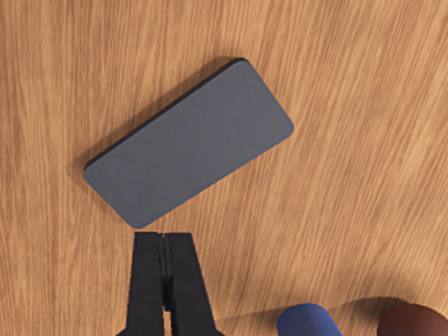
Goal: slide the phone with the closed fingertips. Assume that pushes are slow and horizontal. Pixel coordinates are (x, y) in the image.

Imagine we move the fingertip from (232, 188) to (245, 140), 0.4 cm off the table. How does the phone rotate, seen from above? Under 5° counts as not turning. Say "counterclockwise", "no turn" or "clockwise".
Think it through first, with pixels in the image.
In the image, it goes mostly up.
The center of mass is at (185, 150).
The push's line passes right of the center of mass.
Pushing up, right of the center of mass, turns it counterclockwise.
Answer: counterclockwise
